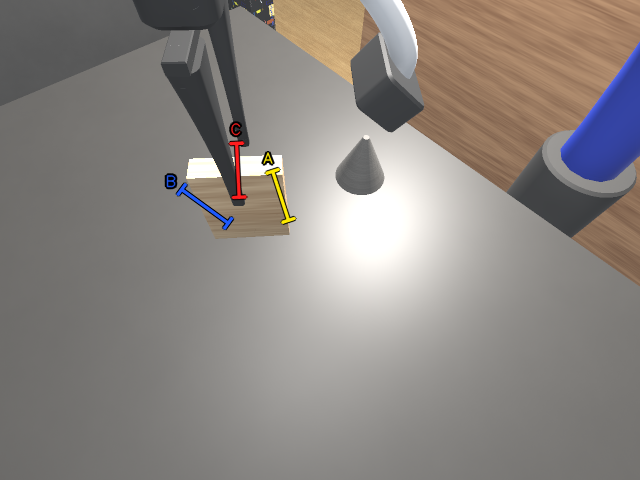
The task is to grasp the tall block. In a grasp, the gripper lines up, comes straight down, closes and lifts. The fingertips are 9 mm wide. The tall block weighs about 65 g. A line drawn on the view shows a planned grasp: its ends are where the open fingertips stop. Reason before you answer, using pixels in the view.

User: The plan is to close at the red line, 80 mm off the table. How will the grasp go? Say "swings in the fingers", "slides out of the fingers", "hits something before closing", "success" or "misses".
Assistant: Open fingertips: (236, 143) and (239, 197)
Way in: clear.
The fingers overlap it by 6 mm from their tips.
Width at the pads: 18 mm
Once gripped, the pads press on it about 5° from head-on.
Weight: about 65 g
Center of mass: (245, 201), 1 mm horizontally from the middle of where it's gripped
The pads can hold that.
Answer: success
